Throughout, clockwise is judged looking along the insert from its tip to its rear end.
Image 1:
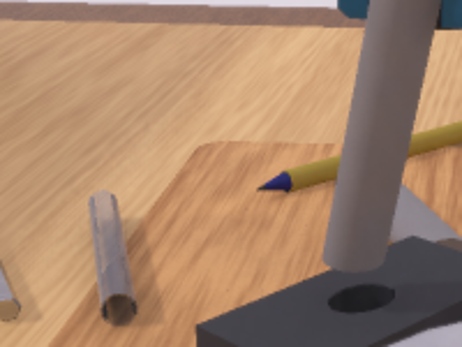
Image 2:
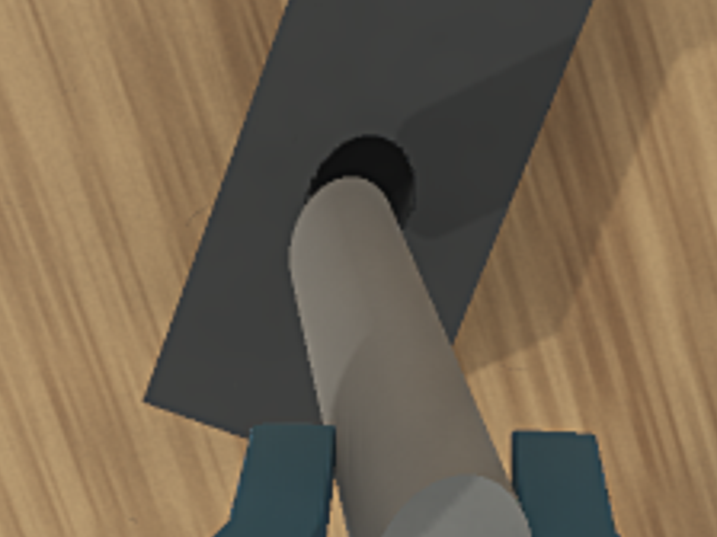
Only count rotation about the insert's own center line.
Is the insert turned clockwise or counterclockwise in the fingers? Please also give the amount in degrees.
Counterclockwise, 10 degrees
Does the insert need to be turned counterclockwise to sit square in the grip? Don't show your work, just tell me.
No
